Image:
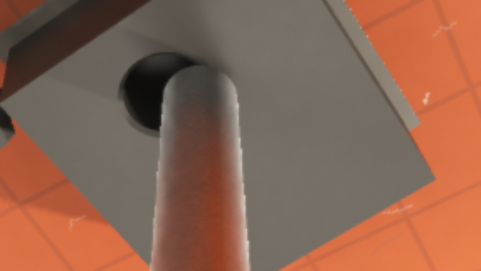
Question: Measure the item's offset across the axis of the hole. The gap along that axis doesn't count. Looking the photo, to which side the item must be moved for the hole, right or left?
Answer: Left
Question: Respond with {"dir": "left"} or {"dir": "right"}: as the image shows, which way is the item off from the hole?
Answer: {"dir": "right"}
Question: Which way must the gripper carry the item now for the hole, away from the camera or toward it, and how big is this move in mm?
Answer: Toward the camera, 1 mm.
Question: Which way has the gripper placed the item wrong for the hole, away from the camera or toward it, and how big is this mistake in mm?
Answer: Away from the camera, 1 mm.
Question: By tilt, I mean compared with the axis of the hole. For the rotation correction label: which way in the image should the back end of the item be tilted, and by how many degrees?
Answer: Right, 5.1°
